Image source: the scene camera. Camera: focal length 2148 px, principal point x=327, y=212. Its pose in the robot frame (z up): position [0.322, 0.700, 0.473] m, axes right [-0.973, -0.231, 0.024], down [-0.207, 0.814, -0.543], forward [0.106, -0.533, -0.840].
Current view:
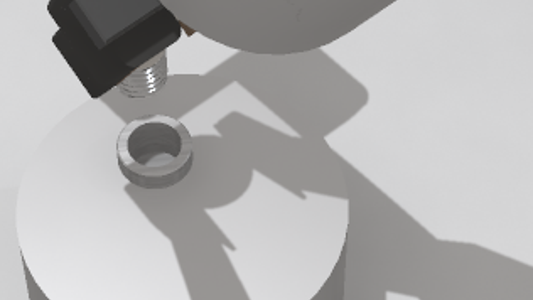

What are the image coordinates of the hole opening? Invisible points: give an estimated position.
x=154, y=144
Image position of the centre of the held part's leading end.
x=140, y=78
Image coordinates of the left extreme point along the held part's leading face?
x=114, y=81
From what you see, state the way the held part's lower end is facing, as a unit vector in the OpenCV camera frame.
[-0.01, 0.52, 0.85]
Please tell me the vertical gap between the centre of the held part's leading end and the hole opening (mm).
30.7 mm
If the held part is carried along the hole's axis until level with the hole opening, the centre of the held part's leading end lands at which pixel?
x=146, y=148
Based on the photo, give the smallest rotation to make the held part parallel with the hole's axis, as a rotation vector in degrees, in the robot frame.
[2, 0, 0]
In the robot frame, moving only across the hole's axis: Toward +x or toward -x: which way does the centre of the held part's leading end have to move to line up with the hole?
-x
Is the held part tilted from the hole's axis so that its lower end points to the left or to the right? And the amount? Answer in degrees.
right, 1 degree
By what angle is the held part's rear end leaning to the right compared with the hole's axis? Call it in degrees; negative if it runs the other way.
-1
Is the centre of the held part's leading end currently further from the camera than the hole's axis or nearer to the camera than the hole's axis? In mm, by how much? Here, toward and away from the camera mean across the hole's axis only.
nearer, 1.1 mm
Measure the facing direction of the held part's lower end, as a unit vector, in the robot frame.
[-0.01, -0.03, -1.00]
